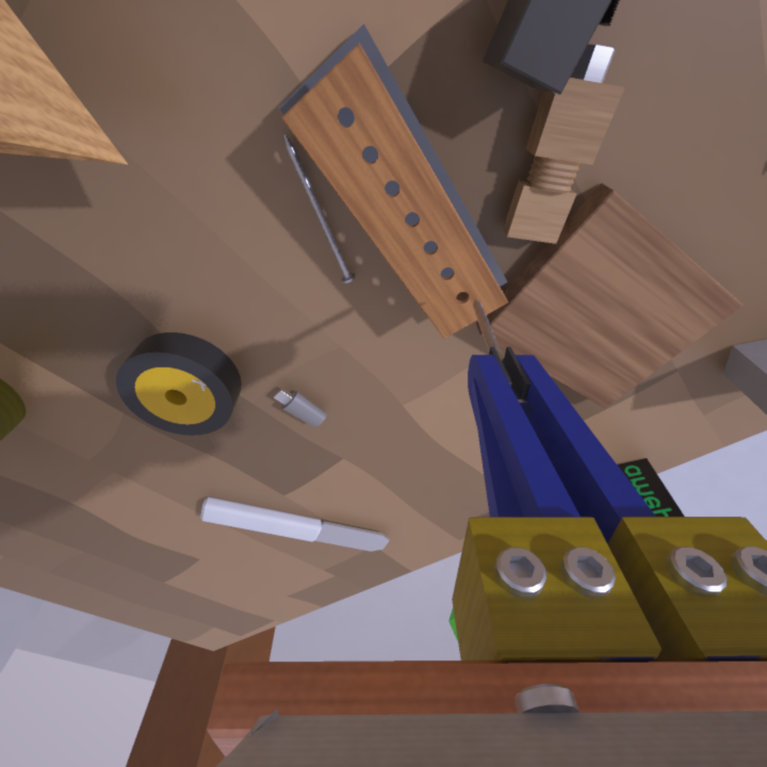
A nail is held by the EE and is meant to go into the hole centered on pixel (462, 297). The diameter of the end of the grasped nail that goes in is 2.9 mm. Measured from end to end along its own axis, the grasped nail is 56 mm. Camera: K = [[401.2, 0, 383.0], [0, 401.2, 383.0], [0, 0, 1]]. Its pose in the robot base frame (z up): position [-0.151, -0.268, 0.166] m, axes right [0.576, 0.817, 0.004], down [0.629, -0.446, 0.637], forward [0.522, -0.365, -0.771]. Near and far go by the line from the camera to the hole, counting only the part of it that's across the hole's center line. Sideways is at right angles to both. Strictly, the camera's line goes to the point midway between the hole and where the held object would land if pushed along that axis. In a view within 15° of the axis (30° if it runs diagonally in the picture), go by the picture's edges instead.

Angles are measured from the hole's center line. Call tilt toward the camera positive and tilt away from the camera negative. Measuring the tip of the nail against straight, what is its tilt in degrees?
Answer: -1.6°
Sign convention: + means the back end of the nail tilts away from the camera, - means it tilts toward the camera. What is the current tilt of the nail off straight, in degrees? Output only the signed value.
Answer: -1.6
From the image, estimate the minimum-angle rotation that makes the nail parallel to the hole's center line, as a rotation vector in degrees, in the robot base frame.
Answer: [0, 2, 0]
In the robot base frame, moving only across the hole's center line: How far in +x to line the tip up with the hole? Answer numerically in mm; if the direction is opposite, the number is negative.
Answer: +5.1
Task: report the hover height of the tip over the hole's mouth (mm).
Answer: 14.5 mm
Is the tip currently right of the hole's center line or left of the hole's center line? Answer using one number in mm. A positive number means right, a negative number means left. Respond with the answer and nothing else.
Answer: +3.7
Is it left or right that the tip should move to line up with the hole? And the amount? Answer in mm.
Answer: Left, 3.7 mm
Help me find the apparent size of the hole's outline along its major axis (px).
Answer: 14 px
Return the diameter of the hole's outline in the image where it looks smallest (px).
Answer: 11 px
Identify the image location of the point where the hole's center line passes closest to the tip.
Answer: (469, 317)
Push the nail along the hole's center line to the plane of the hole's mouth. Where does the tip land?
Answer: (467, 280)
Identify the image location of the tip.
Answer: (475, 299)
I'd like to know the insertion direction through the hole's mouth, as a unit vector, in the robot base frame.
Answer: [0.00, 0.00, -1.00]
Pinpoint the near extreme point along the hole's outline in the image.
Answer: (460, 292)
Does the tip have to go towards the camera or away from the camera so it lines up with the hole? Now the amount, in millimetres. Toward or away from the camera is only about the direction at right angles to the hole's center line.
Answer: Away, 5.9 mm
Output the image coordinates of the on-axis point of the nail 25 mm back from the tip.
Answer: (490, 339)
